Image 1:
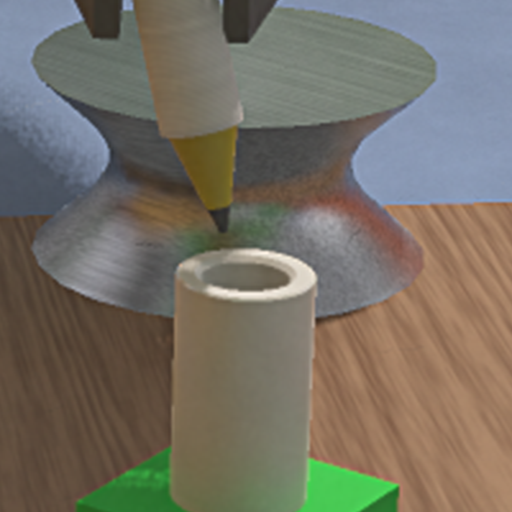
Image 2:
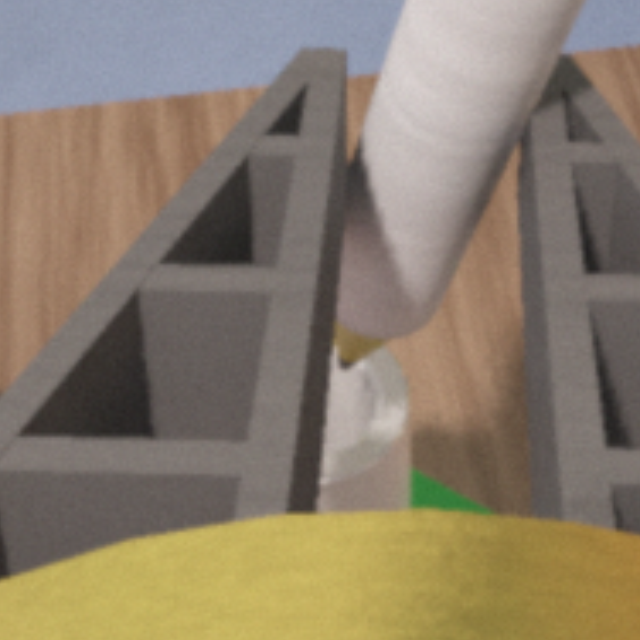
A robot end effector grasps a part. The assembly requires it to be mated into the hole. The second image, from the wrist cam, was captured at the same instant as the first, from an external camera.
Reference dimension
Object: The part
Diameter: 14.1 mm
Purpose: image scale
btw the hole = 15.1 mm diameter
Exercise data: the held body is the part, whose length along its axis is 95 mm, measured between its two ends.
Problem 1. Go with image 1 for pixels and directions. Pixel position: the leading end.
(223, 232)
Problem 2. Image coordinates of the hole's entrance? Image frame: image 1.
(245, 273)
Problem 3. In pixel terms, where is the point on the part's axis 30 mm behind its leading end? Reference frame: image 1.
(188, 60)
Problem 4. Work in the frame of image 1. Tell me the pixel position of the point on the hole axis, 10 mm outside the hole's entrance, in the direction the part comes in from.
(247, 217)
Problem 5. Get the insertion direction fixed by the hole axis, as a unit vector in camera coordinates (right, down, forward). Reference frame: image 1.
[0.02, 0.94, 0.33]
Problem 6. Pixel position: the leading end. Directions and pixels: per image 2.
(344, 365)
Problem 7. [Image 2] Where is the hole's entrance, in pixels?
(313, 398)
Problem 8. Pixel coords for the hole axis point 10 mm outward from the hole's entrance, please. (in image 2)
(310, 348)
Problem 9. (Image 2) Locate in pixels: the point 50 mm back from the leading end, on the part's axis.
(451, 104)
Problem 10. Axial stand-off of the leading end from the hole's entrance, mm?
7.1 mm
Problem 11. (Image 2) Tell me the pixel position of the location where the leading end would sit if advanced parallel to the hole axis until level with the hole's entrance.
(345, 400)
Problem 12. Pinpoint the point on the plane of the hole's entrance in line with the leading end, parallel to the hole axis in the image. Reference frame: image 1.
(222, 271)
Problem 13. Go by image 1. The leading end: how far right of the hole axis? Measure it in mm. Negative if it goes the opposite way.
-3.9
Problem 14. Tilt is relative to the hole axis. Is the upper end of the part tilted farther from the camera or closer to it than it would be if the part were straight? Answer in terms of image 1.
farther
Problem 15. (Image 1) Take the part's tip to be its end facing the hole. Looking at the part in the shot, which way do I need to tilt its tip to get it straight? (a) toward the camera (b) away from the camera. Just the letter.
b
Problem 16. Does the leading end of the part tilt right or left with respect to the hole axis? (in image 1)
Right
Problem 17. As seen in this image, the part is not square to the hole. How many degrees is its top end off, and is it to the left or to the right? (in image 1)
13 degrees, to the left
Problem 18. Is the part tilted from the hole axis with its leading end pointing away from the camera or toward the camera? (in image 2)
Away
